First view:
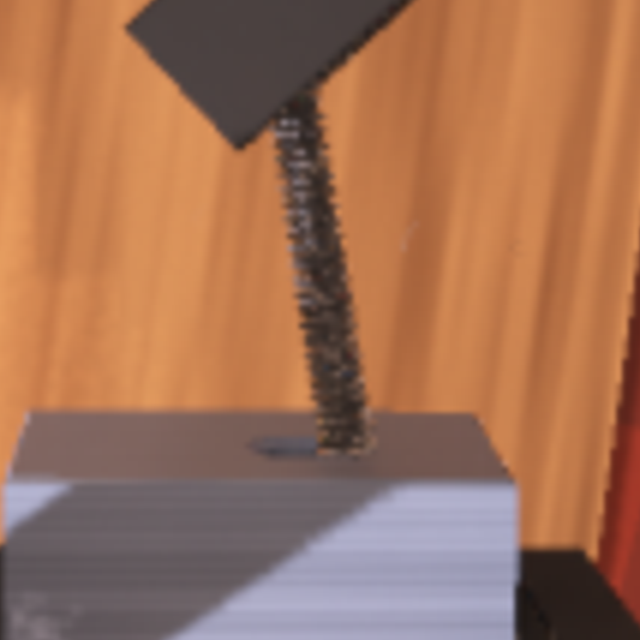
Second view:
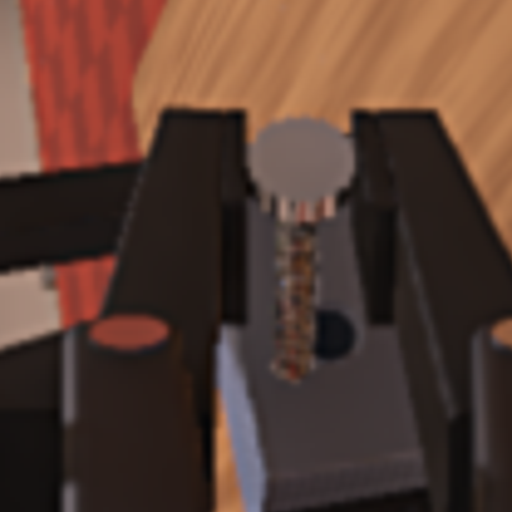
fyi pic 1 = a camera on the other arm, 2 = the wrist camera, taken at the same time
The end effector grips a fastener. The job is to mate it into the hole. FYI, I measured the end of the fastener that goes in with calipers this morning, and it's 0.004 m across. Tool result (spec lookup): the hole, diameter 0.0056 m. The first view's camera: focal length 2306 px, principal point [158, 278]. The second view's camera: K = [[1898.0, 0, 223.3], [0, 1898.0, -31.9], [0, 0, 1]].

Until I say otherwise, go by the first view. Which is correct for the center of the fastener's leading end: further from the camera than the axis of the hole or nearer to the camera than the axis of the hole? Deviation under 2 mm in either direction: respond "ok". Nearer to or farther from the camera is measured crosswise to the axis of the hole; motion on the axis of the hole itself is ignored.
Nearer
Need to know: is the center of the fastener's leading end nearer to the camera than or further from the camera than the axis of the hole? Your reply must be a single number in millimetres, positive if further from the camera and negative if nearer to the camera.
-4.2
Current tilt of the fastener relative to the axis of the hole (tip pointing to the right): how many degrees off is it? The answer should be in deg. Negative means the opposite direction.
9
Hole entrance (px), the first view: [297, 447]
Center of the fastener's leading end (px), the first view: [347, 451]
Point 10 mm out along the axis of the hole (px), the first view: [299, 301]
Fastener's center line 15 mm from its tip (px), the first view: [314, 229]
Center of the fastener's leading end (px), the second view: [292, 365]
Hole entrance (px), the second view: [329, 332]
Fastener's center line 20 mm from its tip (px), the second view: [297, 245]
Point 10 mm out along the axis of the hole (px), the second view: [337, 288]
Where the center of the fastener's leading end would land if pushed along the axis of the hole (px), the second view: [292, 368]
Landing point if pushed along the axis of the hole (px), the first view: [347, 462]
